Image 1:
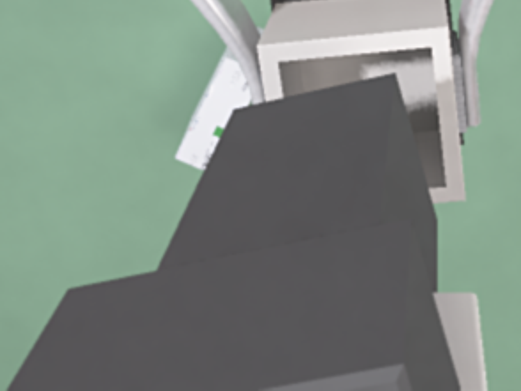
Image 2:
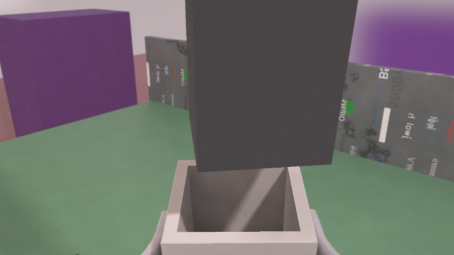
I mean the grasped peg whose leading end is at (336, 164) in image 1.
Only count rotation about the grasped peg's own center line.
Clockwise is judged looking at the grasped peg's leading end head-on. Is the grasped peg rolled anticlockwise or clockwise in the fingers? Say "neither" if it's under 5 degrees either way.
Clockwise

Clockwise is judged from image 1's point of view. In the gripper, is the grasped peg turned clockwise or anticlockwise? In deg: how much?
Anticlockwise, 15.0 degrees
